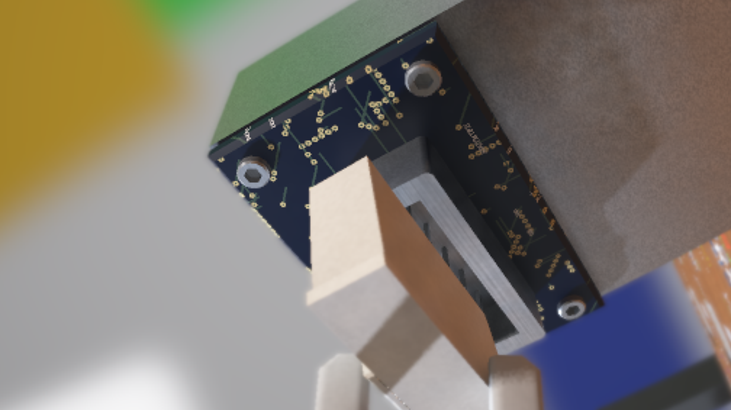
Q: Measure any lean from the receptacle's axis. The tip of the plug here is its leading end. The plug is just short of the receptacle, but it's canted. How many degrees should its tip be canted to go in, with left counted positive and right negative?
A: -5°
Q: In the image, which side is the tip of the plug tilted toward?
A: Left
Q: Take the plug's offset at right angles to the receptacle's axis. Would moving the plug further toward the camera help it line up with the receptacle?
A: No
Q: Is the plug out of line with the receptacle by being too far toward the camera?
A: Yes
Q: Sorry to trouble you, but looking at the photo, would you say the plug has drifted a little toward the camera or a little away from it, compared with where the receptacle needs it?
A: toward
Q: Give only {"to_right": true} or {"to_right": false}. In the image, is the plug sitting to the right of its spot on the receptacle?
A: {"to_right": false}
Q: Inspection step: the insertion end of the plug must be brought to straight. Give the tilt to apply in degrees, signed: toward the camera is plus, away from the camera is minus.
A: 2°
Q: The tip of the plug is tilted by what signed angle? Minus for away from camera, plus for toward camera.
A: -2°
